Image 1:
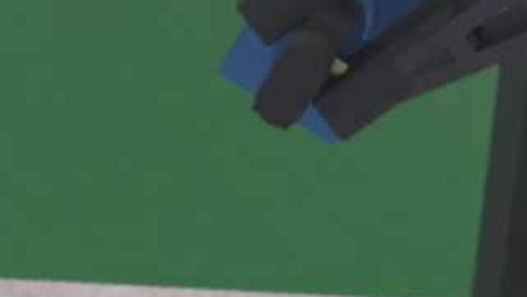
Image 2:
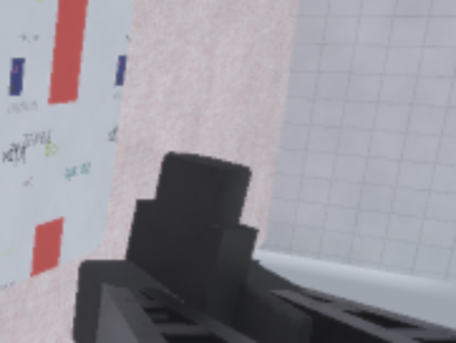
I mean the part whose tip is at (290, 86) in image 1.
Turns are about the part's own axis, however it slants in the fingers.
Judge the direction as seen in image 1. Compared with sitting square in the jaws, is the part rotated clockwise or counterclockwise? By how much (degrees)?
counterclockwise, 21°
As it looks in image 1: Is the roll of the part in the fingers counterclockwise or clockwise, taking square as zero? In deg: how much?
counterclockwise, 21°
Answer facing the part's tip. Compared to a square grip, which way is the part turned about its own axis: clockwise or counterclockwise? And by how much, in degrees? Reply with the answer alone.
counterclockwise, 21°
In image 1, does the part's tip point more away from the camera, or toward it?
toward
